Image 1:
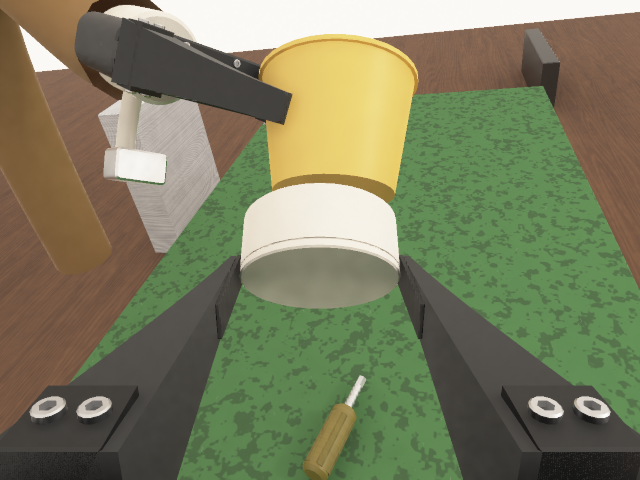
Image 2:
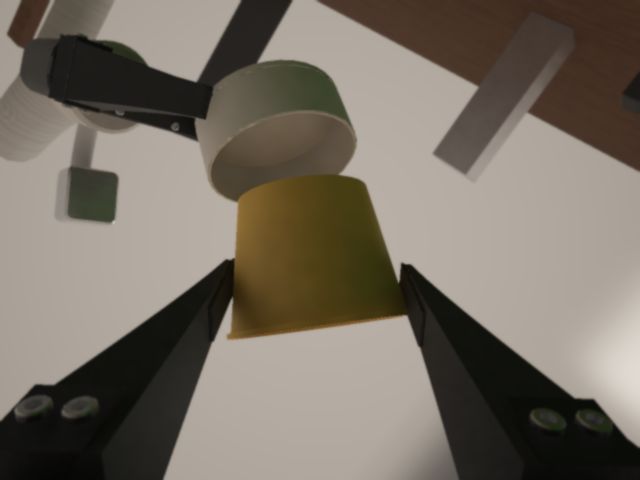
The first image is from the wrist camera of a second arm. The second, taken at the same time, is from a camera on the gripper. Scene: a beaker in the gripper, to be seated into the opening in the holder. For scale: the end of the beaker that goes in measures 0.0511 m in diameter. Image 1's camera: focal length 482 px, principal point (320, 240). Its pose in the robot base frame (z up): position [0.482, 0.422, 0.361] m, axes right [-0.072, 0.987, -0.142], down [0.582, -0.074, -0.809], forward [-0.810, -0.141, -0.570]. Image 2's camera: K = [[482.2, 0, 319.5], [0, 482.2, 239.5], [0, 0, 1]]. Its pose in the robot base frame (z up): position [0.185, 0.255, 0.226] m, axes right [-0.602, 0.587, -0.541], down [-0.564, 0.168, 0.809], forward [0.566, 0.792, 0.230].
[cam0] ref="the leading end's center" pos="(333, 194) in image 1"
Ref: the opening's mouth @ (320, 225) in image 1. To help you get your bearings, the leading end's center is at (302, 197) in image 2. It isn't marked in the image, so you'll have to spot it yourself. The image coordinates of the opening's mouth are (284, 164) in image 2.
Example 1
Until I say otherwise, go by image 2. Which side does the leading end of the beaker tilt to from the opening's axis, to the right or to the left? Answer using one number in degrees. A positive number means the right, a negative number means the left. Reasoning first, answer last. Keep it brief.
Leading end at (302, 197)
50 mm back along its center line: (319, 324)
If it were straight, that would be at (341, 314)
The difference has a component of 24.3 px to the left
At about 2.74 px/mm, that's 24.3 / 2.74 = 8.9 mm
Its tail end leans asin(8.9 / 50) = 10° that way, so its leading end points to the right
Final answer: 10

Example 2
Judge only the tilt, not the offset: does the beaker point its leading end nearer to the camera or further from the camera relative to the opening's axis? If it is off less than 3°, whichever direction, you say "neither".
Nearer

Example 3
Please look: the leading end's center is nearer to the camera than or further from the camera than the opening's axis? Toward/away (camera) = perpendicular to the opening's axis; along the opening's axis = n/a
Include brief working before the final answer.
Image 2: leading end at (302, 197), opening at (284, 164)
Image 1: leading end at (333, 194), opening at (320, 225)
Let g be the gap along the axis, d the offset away from image 2's camera, and s the offset to the right in image 2
s ≈ 2.8 mm
In image 2 it looks 14.4 mm out along the axis: 0.84 g + 0.55 d = 14.4
In image 1 it looks 5.5 mm across the axis (right is positive): 0.76 d + 0.65 s = 5.5
Solving: g = 14.0 mm, d = 4.8 mm
Final answer: Further

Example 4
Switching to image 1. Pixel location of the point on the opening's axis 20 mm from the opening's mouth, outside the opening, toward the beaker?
(320, 184)

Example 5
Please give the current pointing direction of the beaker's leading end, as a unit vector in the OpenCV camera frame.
[-0.05, 0.98, -0.20]

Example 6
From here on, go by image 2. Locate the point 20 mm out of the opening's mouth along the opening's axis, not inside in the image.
(298, 206)

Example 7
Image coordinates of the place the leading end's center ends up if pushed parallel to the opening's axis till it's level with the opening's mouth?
(293, 168)

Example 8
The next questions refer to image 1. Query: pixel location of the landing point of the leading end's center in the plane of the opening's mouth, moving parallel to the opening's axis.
(333, 223)
